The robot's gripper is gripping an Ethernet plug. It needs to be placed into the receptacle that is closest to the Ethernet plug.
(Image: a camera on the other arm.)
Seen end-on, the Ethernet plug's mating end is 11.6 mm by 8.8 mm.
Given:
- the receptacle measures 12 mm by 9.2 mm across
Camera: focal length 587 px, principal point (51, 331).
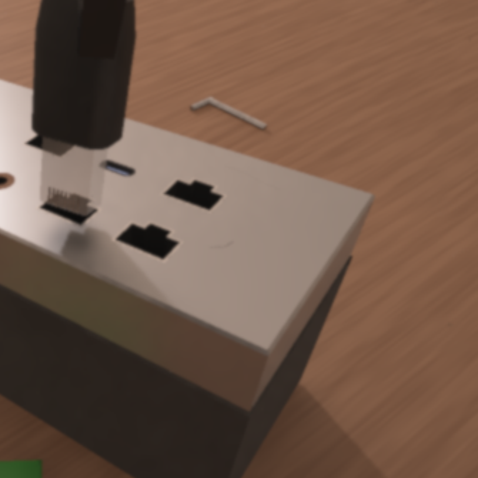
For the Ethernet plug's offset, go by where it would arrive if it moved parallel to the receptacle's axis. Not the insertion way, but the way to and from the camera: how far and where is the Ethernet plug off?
5 mm too close to the camera

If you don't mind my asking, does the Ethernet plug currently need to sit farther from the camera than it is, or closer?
farther

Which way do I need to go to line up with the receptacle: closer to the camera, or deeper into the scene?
Deeper into the scene.

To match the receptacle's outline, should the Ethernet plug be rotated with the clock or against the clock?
with

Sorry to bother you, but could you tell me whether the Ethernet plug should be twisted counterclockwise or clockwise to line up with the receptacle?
Clockwise

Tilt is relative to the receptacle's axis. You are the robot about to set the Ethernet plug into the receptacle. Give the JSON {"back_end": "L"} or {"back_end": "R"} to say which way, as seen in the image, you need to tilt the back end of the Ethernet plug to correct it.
{"back_end": "L"}

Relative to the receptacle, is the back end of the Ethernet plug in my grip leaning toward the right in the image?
Yes

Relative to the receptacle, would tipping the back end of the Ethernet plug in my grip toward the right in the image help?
No

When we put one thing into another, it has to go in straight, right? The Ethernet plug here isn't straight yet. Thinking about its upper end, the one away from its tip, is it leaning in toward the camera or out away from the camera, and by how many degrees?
Out away from the camera, 9 degrees.
